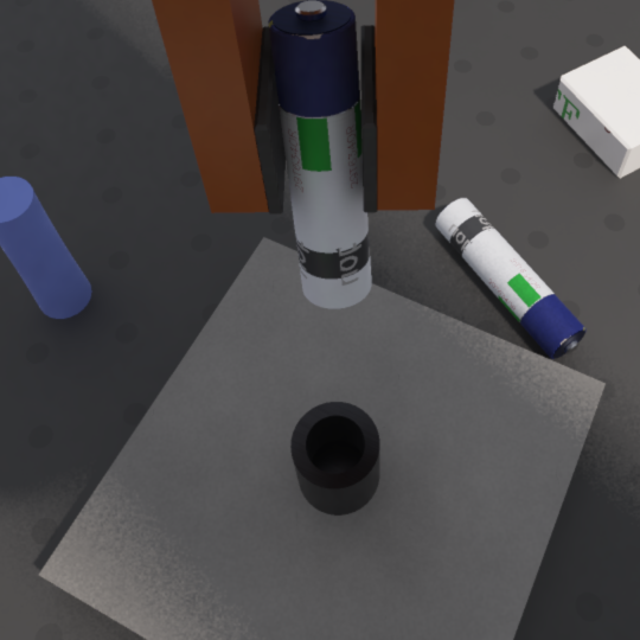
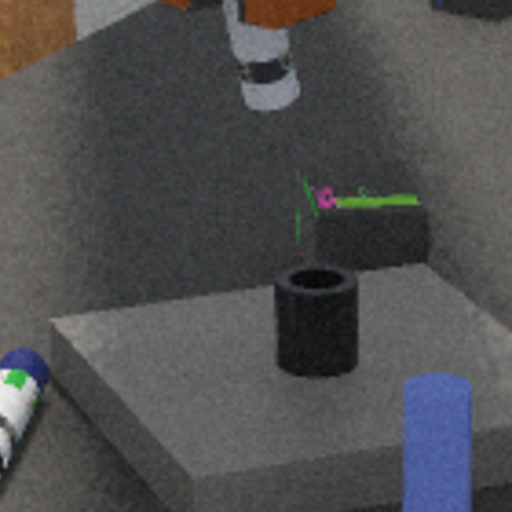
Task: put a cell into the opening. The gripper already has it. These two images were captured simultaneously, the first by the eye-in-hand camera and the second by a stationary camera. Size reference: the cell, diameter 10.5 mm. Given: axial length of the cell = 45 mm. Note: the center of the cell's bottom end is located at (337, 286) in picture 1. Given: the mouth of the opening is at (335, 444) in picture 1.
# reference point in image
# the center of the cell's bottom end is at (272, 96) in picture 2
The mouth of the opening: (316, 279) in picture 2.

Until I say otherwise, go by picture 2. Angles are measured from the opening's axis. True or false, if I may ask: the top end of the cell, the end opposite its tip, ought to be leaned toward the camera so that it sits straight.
False

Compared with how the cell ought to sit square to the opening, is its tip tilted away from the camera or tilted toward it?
Away from the camera

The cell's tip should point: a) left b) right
a

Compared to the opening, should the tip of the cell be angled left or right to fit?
Left.

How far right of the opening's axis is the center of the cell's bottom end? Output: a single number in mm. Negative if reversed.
-8.3

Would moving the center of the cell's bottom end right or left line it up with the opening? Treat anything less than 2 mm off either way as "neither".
right

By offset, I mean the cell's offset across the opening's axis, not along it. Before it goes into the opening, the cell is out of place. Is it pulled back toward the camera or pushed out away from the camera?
Pulled back

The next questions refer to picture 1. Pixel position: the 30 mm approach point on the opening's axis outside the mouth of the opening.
(327, 378)

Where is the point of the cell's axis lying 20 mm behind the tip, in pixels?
(327, 179)

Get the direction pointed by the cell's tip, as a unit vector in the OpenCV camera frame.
[0.05, 0.79, 0.61]

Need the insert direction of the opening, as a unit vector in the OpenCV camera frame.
[0.01, 0.56, 0.83]

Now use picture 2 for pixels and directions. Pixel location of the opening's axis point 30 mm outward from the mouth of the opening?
(316, 133)

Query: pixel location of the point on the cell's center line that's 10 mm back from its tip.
(262, 52)

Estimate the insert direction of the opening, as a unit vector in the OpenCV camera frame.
[0.03, 0.95, 0.32]

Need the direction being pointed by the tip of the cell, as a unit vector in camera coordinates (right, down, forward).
[0.22, 0.82, 0.53]

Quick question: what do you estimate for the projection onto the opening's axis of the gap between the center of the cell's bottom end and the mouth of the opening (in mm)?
39.8

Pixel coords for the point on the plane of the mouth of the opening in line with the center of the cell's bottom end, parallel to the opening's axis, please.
(273, 292)

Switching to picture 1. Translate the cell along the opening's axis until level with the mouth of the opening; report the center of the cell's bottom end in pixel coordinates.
(345, 388)

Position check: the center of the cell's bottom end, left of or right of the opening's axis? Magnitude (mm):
2.9 mm right

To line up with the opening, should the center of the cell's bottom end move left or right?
left
